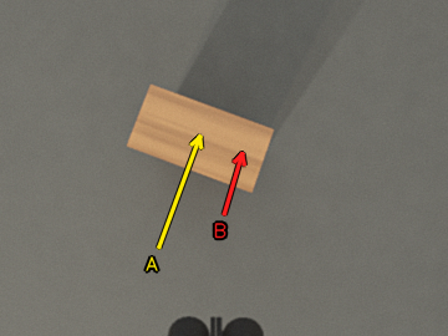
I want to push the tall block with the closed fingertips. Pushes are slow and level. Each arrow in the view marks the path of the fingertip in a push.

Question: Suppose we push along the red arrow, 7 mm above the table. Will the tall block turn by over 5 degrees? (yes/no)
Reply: yes
